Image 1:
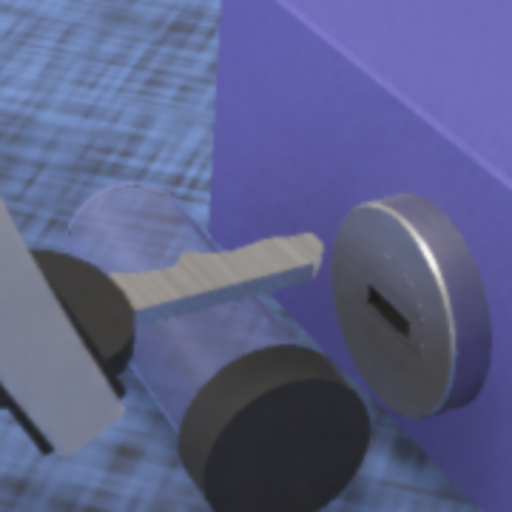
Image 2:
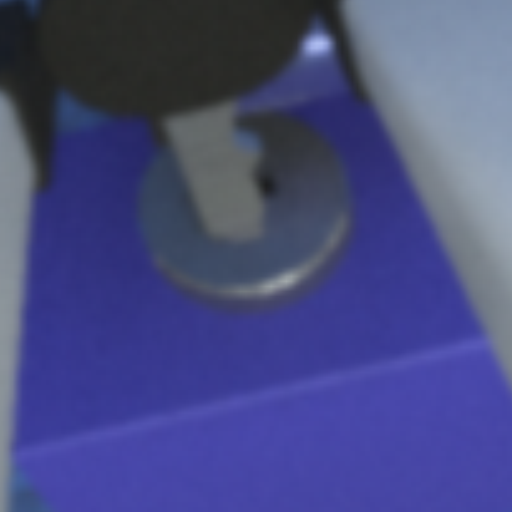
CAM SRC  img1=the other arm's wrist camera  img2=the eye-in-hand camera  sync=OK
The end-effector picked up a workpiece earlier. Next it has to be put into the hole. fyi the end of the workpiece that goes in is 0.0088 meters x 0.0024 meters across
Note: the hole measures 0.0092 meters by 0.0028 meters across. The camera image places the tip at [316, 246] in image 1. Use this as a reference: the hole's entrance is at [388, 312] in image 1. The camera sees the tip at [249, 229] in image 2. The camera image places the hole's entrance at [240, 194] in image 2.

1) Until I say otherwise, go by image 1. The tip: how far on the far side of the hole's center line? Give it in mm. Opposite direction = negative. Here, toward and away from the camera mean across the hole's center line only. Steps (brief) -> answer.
Image 1: tip at [316, 246], hole at [388, 312]
Image 2: tip at [249, 229], hole at [240, 194]
Let g be the gap along the axis, d the offset away from image 1's camera, and s the offset downward in image 1
s ≈ -9.9 mm
In image 1 it looks 6.0 mm out along the axis: 0.87 g + 0.49 d + 0.01 s = 6.0
In image 2 it looks -0.3 mm across the axis (right is positive): 0.82 d - 0.57 s = -0.3
Solving: g = 11.1 mm, d = -7.2 mm
=> -7.2
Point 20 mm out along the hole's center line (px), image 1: [246, 351]
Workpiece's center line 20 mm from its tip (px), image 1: [166, 286]
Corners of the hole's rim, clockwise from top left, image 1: [369, 283], [410, 322], [408, 341], [367, 302]
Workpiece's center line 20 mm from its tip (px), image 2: [214, 131]
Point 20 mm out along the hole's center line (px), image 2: [207, 103]
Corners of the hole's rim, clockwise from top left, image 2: [203, 194], [272, 176], [278, 194], [207, 212]
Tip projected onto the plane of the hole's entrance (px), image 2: [266, 276]
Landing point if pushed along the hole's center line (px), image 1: [395, 225]
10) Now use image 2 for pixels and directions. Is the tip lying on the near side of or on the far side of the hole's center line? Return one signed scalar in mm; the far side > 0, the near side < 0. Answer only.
-12.2
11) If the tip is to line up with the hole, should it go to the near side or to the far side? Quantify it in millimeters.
Far side, 12.2 mm
